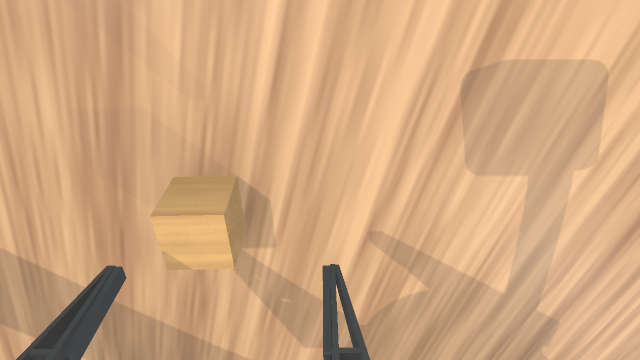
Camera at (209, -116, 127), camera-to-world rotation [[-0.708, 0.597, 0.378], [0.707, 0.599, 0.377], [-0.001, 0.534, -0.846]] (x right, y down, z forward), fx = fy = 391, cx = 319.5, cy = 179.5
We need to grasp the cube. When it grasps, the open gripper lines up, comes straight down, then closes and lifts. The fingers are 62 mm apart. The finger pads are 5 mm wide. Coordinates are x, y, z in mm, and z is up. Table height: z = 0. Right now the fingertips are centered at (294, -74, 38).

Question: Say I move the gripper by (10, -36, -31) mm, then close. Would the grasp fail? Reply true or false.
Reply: true

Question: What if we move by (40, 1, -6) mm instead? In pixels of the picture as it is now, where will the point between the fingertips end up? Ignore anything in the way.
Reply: (163, 316)

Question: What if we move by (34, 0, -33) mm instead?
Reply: (190, 254)

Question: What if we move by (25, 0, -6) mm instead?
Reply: (184, 294)
